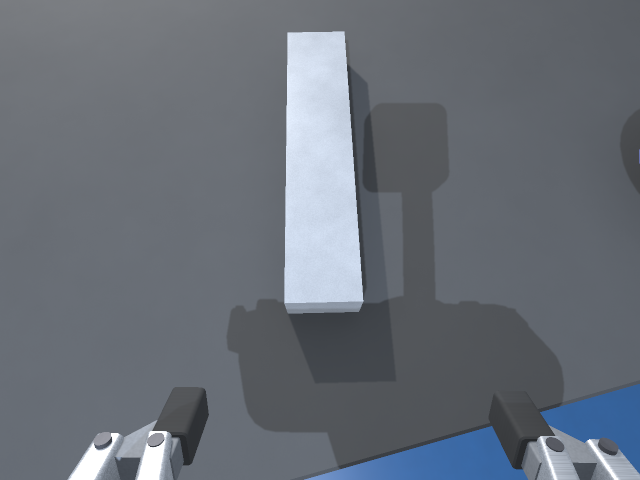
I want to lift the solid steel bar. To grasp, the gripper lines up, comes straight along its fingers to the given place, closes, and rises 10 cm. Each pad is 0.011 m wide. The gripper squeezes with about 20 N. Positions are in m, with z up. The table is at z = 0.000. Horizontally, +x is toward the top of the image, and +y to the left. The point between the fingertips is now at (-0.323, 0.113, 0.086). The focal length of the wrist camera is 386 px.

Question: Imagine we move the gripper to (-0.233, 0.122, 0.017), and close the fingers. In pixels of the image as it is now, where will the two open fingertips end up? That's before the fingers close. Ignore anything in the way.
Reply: (239, 240) and (401, 241)

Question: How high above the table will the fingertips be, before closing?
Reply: 0.017 m

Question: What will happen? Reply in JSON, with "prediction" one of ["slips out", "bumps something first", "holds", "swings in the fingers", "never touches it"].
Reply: {"prediction": "swings in the fingers"}
